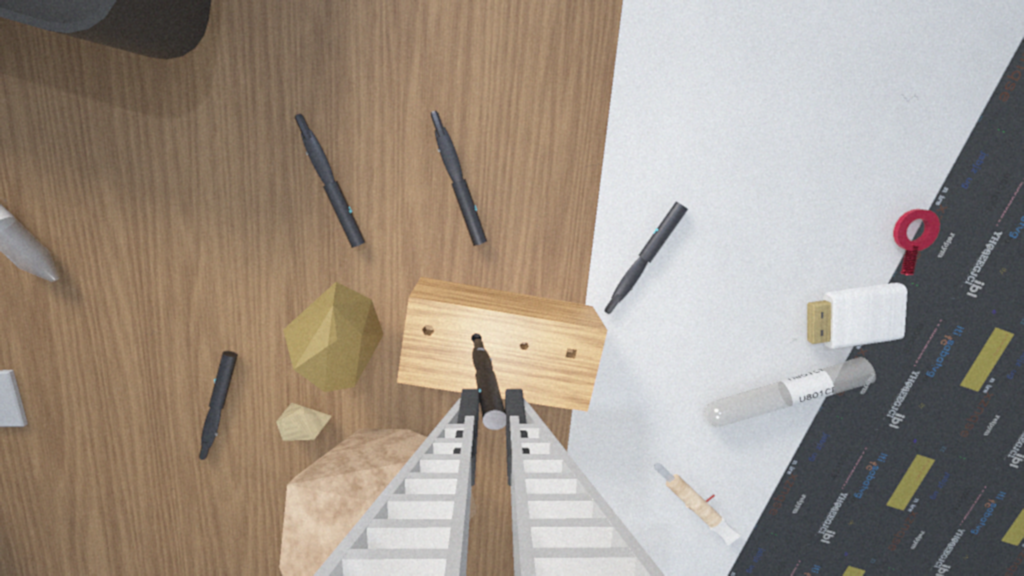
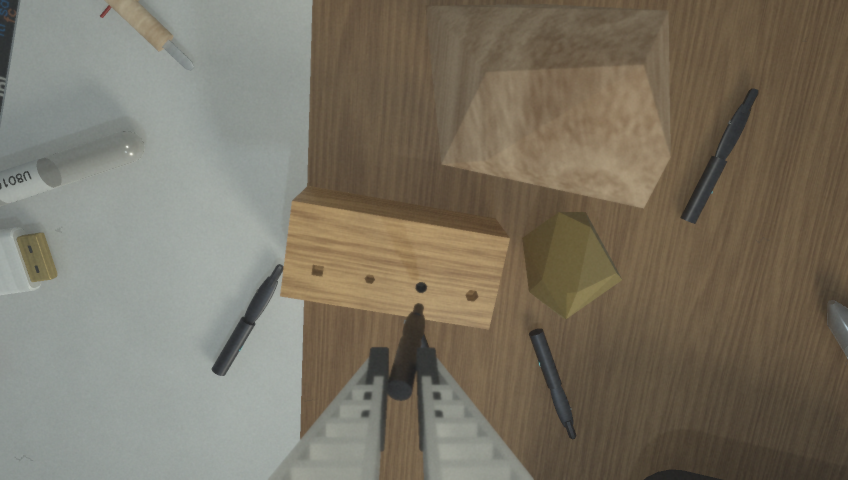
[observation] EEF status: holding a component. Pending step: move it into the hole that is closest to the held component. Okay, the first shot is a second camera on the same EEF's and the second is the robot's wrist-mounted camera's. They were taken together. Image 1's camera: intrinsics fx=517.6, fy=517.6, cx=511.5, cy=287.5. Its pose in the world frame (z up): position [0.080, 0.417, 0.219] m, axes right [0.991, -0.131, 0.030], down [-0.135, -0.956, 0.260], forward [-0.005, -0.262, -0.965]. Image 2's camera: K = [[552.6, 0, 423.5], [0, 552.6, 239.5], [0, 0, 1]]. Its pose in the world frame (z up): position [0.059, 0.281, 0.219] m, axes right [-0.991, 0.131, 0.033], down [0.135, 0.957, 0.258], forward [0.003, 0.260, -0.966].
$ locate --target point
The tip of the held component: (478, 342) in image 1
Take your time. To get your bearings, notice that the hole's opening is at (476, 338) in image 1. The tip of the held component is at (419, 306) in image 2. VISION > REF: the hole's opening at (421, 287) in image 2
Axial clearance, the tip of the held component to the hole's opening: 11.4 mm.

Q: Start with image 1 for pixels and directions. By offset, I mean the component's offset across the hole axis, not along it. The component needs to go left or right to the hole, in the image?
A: Left
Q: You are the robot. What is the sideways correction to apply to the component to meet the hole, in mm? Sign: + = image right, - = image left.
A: -0.7 mm
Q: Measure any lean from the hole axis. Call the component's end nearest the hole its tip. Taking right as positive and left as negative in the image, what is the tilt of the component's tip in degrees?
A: -6.5°
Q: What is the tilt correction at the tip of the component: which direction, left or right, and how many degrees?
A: Right, 6.5°
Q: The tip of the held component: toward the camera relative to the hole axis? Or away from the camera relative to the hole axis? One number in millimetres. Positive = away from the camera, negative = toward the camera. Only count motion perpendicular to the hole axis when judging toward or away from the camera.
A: -2.9
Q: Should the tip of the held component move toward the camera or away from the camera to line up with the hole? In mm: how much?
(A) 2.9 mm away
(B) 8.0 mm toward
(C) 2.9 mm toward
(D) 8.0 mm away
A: A
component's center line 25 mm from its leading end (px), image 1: (484, 371)
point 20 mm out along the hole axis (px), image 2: (423, 308)
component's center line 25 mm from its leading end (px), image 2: (411, 337)
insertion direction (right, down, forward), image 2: [-0.03, -0.26, 0.97]
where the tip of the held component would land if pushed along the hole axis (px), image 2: (418, 294)
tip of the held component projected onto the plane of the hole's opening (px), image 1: (479, 331)
